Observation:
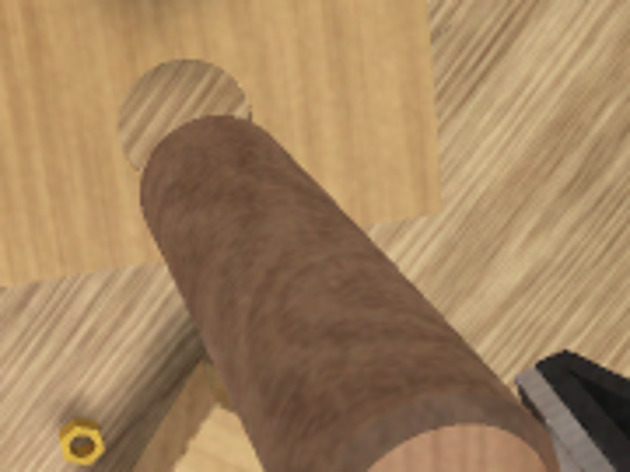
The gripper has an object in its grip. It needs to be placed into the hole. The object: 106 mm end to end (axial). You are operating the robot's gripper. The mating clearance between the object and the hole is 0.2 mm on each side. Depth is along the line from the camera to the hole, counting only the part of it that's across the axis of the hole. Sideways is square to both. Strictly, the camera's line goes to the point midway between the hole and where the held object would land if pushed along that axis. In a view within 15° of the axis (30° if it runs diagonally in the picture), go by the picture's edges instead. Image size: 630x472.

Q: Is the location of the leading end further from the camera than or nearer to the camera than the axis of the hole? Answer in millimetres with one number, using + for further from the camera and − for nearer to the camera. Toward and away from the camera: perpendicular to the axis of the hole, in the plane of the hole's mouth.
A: 1

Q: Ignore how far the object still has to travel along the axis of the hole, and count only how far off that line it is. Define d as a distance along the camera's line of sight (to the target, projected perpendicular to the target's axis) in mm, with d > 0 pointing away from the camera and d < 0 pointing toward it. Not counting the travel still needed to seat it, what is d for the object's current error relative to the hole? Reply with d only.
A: 1

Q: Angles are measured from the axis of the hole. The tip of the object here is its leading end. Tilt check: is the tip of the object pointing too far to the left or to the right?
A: left

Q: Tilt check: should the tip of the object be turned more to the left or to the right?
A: right

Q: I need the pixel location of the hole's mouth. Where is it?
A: [185, 125]

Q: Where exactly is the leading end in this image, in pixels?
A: [214, 187]

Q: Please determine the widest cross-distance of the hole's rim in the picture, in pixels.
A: 135

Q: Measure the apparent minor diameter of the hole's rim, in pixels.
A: 129

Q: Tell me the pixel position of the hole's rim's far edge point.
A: [214, 181]

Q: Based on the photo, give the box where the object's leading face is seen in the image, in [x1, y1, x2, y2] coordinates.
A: [150, 124, 276, 248]

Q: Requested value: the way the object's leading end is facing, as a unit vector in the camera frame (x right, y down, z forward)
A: [-0.06, -0.36, 0.93]

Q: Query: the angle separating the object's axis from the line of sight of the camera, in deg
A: 20

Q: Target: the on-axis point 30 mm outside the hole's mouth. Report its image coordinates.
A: [210, 172]

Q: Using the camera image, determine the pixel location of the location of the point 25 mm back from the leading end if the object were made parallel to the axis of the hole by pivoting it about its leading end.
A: [241, 239]

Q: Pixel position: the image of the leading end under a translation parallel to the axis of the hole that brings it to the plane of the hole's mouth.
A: [185, 132]
